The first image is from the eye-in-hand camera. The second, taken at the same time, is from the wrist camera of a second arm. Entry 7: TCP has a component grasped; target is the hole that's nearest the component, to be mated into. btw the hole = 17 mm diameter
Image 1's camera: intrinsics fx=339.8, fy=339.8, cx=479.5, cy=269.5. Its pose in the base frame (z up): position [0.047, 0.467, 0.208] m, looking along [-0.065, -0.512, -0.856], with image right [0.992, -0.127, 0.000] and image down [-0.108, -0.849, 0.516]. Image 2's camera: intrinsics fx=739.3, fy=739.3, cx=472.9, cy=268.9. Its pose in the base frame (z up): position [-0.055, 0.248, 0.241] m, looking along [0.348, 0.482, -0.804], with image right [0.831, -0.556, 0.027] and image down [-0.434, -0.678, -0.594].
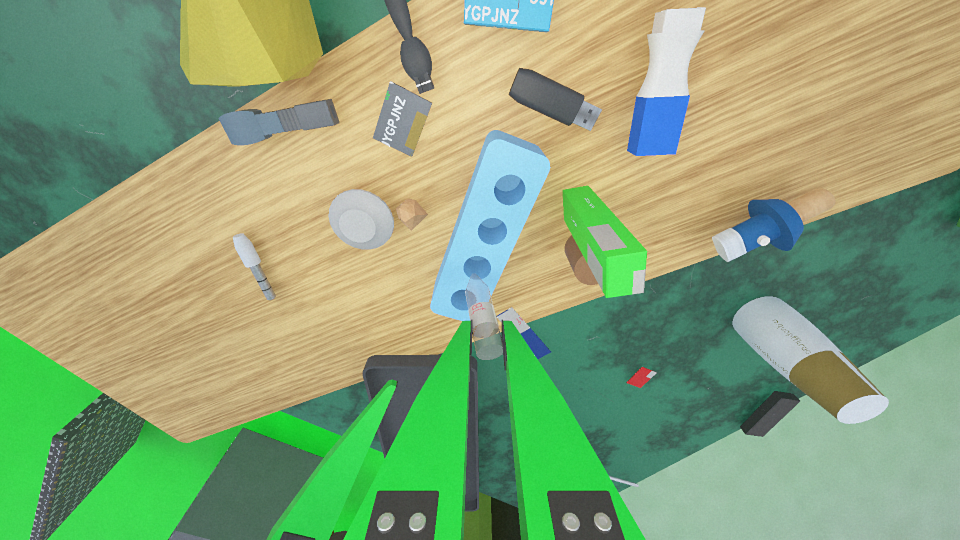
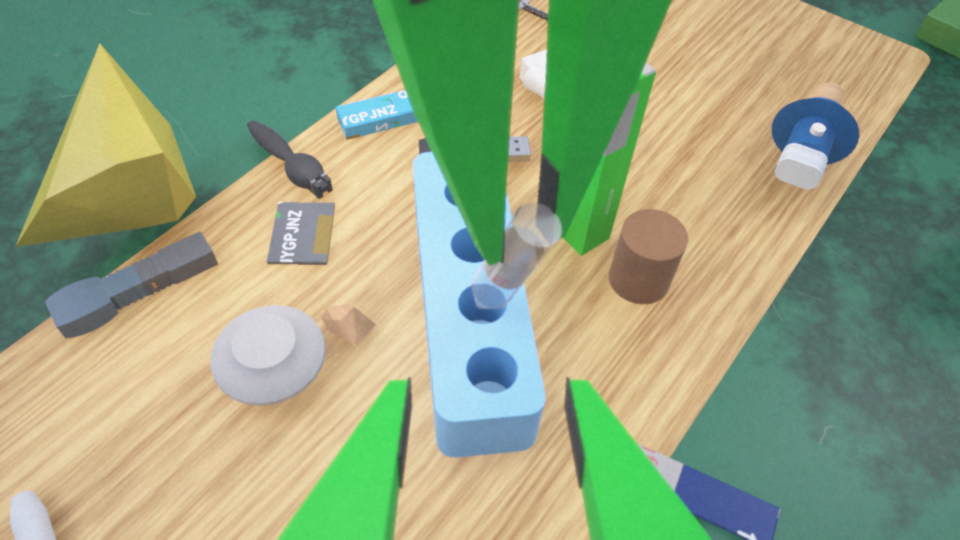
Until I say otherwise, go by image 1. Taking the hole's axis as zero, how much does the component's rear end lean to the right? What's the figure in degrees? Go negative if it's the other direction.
10
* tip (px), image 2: [480, 304]
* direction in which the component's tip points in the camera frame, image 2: [-0.28, 0.45, 0.85]
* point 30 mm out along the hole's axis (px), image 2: [485, 249]
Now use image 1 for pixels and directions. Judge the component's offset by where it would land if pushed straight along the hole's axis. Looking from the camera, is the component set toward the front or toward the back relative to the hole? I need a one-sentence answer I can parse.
It is set toward the back.
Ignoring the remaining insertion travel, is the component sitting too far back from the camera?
Yes.
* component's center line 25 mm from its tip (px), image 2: [504, 271]
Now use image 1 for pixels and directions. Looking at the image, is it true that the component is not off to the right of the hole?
Yes
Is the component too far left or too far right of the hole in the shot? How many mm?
Left, 2.0 mm
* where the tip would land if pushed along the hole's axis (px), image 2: [480, 311]
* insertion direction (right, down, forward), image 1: [0.00, -0.52, 0.86]
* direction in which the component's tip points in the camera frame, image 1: [-0.17, -0.70, 0.69]
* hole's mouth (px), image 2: [482, 303]
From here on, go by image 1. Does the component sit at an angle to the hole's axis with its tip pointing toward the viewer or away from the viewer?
toward
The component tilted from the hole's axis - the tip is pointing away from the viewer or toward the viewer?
toward
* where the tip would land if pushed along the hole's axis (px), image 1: [473, 271]
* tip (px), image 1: [473, 275]
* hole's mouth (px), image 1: [477, 268]
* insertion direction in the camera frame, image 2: [-0.03, 0.59, 0.80]
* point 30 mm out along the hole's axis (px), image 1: [476, 296]
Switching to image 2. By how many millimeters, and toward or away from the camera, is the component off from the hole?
3.3 mm toward the camera.
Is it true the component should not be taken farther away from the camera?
No
